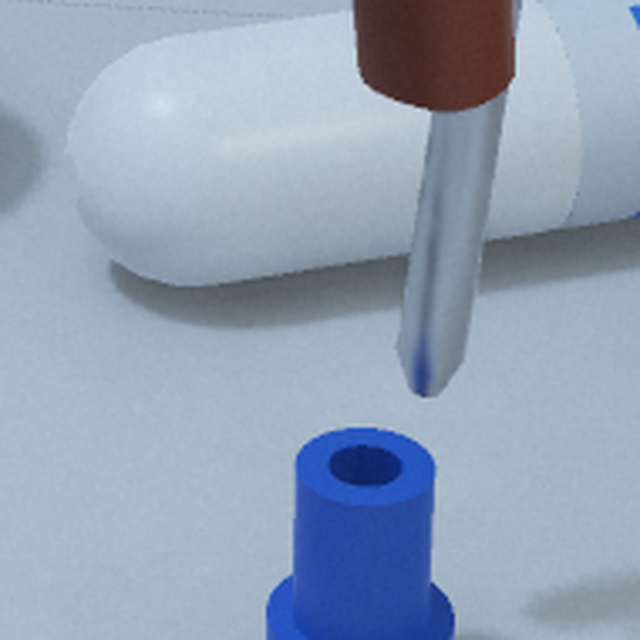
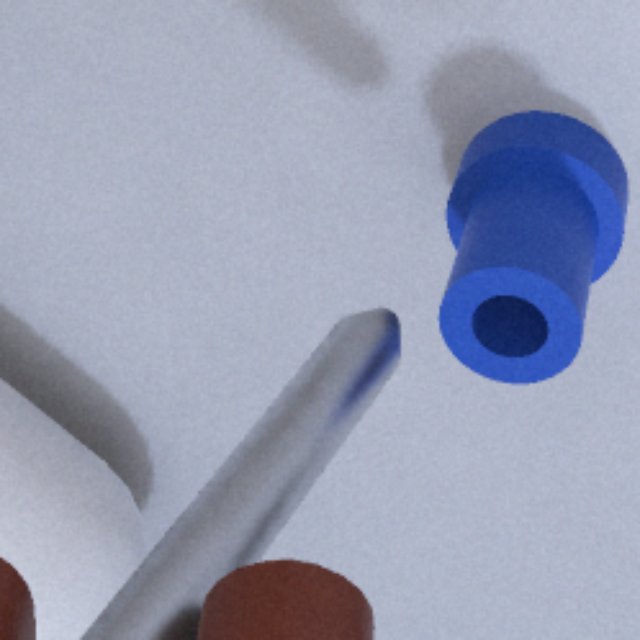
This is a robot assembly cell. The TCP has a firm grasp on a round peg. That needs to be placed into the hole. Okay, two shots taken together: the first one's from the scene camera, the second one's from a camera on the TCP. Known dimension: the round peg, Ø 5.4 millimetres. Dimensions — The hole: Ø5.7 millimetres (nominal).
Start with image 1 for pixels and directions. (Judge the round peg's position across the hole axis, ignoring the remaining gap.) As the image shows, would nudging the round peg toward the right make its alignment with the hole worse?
Yes
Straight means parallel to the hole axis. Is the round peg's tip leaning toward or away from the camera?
It's leaning toward the camera.
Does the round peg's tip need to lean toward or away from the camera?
It needs to lean away from the camera.
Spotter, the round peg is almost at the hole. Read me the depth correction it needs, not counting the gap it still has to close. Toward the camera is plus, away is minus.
+7.8 mm
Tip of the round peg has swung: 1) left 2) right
1
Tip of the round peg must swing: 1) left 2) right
2
